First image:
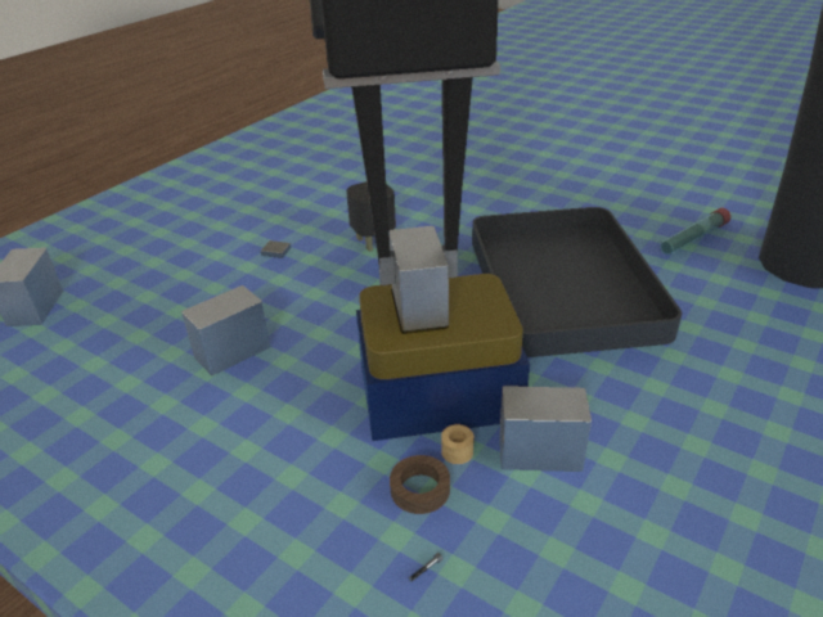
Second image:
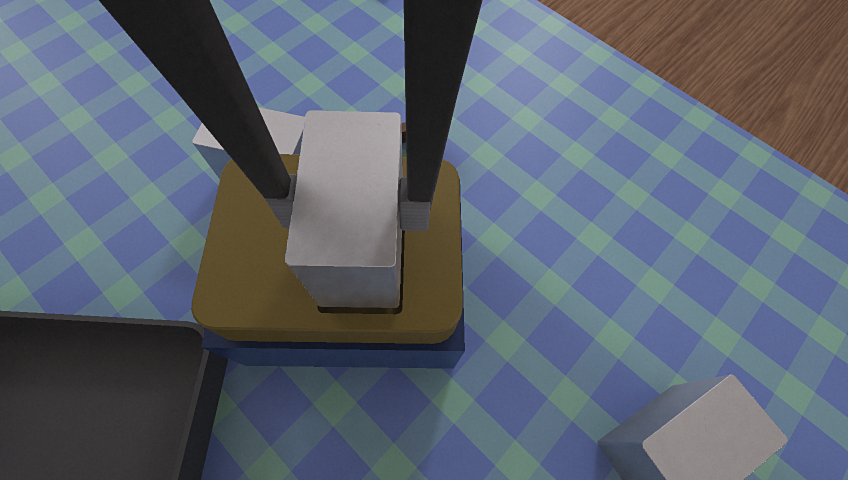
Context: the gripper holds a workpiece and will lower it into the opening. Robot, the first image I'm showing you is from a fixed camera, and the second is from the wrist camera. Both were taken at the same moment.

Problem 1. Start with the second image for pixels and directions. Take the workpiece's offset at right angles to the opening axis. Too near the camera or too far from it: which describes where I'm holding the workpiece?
Too far from it.

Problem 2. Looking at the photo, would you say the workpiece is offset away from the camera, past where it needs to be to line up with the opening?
Yes
